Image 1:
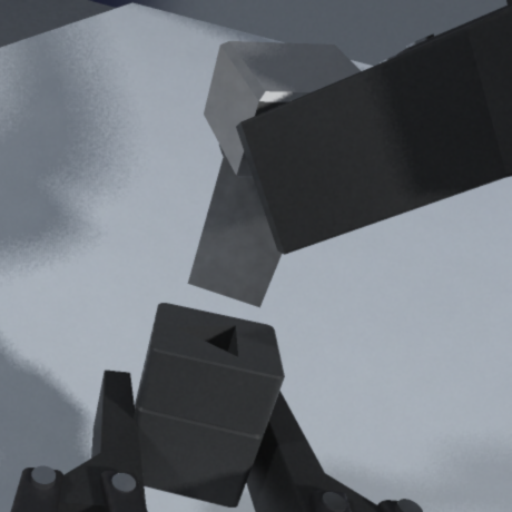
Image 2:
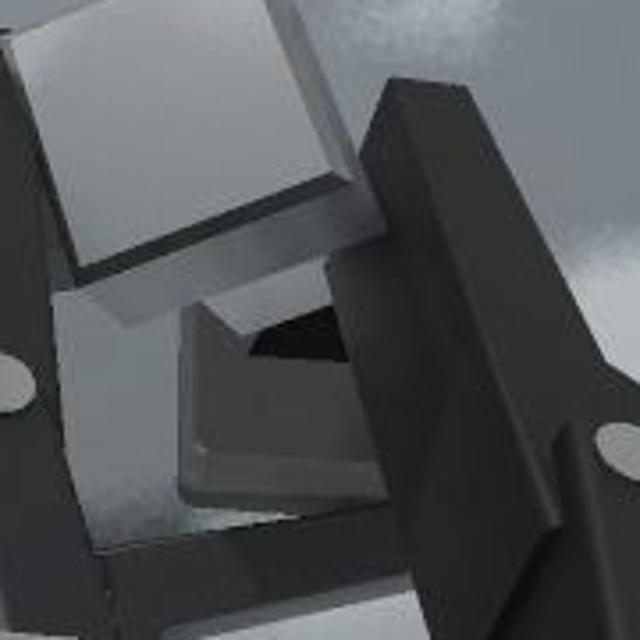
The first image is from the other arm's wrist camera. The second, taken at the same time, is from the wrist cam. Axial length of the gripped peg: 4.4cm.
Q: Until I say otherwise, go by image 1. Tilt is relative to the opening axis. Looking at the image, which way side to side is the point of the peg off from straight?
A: Left

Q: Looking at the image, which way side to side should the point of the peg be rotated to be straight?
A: Right

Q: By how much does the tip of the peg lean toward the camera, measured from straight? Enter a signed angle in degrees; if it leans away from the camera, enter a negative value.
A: -18°

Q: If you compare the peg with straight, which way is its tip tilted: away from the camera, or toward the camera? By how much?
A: Away from the camera, 18 degrees

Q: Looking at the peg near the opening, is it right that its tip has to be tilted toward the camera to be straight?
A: Yes

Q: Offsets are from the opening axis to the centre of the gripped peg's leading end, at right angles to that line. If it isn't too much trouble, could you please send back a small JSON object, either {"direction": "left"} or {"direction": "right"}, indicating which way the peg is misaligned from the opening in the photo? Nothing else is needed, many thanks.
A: {"direction": "left"}

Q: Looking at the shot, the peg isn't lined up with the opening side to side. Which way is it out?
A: Left

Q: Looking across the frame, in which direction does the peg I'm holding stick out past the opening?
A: To the left.

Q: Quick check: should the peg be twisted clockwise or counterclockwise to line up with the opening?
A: clockwise

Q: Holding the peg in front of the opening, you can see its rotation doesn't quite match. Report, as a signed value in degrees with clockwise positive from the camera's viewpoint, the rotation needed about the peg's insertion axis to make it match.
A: +20 degrees

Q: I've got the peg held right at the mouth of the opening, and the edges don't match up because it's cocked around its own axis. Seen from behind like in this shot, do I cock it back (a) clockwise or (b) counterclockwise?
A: a

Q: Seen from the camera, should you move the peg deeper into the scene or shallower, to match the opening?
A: Deeper
